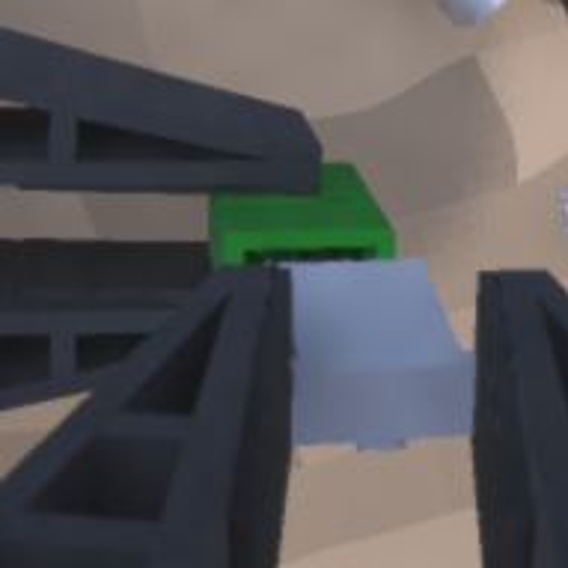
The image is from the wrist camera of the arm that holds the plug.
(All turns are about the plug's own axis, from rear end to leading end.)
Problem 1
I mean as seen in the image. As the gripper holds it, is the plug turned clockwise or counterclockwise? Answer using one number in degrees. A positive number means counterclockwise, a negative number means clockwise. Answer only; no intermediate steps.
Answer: -1
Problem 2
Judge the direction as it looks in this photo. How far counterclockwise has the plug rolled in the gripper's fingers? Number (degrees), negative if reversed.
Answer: -1
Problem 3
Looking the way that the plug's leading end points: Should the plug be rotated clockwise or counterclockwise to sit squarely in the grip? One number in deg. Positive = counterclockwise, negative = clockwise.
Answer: 1
